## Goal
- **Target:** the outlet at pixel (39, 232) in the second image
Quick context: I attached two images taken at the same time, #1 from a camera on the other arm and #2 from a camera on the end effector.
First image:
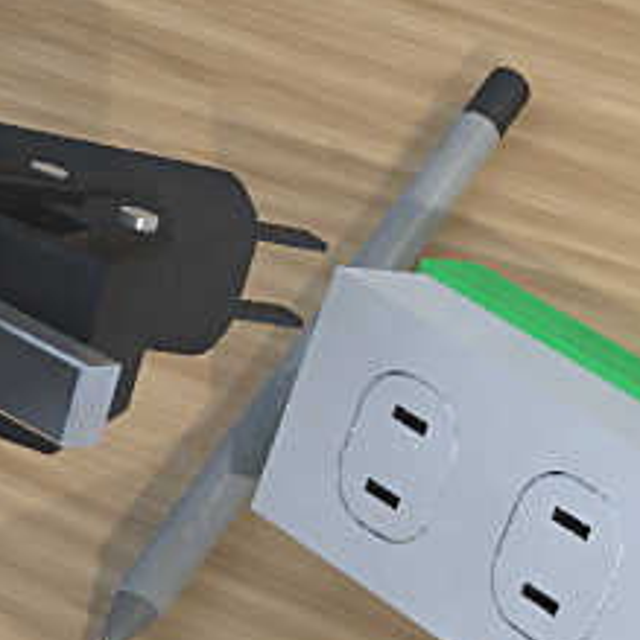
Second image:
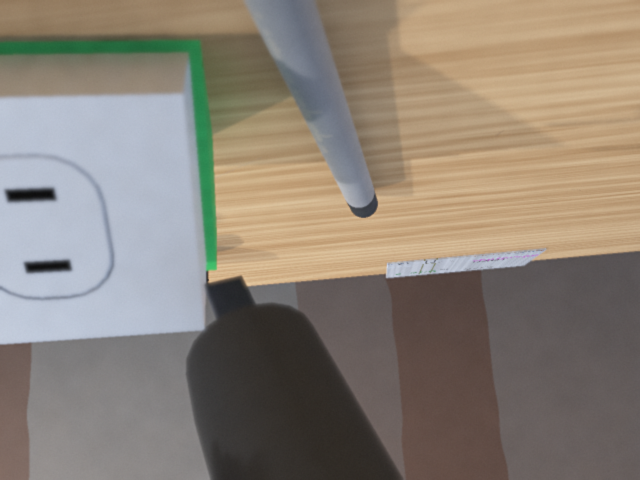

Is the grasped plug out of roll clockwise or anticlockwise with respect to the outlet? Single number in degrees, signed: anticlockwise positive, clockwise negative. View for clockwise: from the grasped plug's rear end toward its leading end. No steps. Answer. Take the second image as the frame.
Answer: 3
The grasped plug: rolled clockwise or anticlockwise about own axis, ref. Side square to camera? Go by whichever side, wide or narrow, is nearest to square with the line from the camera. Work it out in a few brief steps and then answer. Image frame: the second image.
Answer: Across its leading end, its midline runs from [208, 316] to [244, 307]
Square to the camera, that would run from [209, 319] to [244, 304]
So it's rolled about 12° clockwise
Final answer: clockwise
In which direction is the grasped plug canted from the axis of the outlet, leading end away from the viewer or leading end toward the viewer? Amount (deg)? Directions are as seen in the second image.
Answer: 4° away
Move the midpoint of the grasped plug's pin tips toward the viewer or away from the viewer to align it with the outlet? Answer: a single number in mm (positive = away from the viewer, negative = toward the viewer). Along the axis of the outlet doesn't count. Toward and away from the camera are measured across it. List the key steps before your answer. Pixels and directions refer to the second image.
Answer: The second image: leading end at [226, 312], outlet at [39, 232]
The first image: leading end at [306, 279], outlet at [396, 457]
Let g be the gap along the axis, d the offset away from the second image's camera, and s the offset to the right in the second image
s ≈ 31.0 mm
In the second image it looks 1.1 mm out along the axis: 0.55 g + 0.8 d - 0.22 s = 1.1
In the first image it looks 12.5 mm out along the axis: 0.65 g - 0.53 d + 0.55 s = 12.5
Solving: g = 0.7 mm, d = 9.4 mm
Final answer: -9.4
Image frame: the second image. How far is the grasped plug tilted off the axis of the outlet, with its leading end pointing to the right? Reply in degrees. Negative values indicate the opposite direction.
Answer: -13
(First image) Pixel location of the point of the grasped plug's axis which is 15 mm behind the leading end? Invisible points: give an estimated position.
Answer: [222, 265]
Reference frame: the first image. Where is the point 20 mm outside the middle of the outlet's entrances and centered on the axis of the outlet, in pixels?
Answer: [304, 460]
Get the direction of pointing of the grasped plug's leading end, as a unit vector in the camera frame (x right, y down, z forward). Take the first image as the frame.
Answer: [0.65, 0.04, 0.75]
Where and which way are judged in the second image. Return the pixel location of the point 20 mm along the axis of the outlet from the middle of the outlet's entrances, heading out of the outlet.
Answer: [2, 312]
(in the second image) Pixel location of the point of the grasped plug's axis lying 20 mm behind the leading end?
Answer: [259, 391]
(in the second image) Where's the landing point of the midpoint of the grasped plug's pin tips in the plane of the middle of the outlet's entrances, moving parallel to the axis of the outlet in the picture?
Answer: [226, 309]
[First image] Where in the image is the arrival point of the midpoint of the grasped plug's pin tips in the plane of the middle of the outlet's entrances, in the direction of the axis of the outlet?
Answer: [309, 280]
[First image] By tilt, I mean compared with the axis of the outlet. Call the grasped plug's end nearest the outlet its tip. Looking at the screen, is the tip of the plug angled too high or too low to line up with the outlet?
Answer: Too low
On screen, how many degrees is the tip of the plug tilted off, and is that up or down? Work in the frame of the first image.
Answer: 5°, down
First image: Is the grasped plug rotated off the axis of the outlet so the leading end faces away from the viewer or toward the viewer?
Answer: toward
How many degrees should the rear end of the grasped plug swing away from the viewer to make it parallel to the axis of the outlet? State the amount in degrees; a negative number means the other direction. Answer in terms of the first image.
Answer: -12
